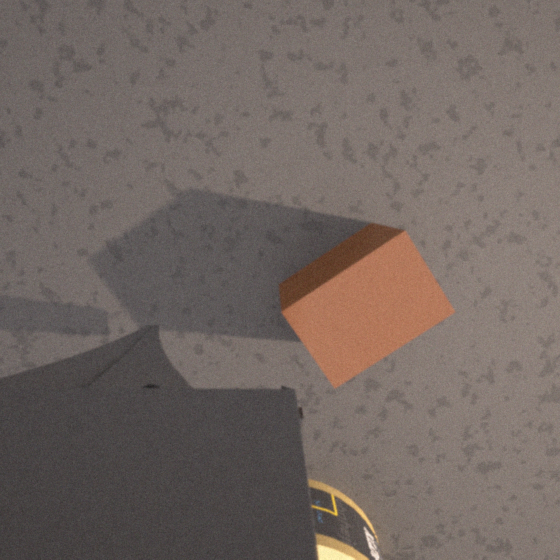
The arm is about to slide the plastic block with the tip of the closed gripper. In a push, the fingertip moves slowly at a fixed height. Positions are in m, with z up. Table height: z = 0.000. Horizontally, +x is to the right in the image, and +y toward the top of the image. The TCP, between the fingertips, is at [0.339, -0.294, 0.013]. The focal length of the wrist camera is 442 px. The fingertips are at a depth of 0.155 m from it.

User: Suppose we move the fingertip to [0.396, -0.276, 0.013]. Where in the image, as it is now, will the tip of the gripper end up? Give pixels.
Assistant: [316, 287]

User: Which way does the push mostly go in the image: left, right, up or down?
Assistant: right

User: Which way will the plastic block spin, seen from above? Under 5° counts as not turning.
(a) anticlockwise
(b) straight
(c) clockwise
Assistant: c
